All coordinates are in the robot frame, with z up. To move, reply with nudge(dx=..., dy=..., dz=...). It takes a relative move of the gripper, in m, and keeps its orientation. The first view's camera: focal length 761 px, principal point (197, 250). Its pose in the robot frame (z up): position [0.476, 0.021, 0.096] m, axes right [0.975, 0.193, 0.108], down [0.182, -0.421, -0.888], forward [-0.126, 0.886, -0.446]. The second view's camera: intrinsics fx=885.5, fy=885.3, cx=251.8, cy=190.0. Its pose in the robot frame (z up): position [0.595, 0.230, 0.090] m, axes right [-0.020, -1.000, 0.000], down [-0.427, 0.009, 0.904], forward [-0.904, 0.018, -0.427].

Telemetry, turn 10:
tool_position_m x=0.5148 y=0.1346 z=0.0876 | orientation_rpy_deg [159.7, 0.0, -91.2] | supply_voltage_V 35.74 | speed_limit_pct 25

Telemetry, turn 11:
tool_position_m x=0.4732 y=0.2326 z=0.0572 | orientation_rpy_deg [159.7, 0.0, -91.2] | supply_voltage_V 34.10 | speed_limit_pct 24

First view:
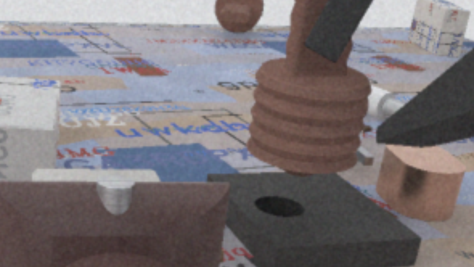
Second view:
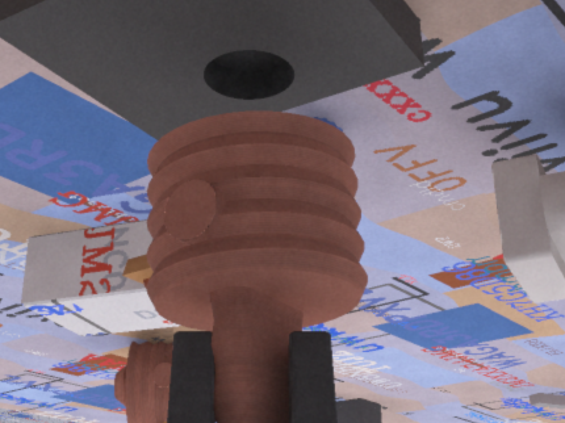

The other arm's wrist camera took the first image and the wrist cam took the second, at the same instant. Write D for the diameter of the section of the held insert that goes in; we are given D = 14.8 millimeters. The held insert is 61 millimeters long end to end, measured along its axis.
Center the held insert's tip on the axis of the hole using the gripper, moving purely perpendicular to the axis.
nudge(dx=-0.0036, dy=0.0002, dz=0.0000)

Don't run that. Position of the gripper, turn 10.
x=0.5148 y=0.1346 z=0.0876

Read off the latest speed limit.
24%
